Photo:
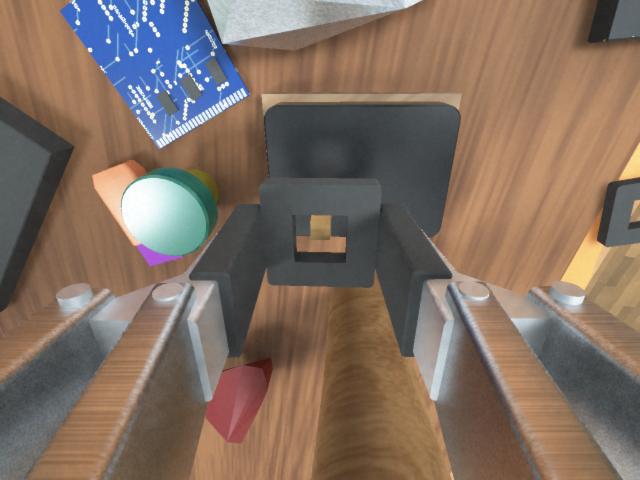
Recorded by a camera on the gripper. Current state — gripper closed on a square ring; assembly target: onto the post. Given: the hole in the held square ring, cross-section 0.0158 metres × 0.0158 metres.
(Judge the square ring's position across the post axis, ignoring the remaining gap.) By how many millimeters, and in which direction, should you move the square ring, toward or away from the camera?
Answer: 3 mm away from the camera
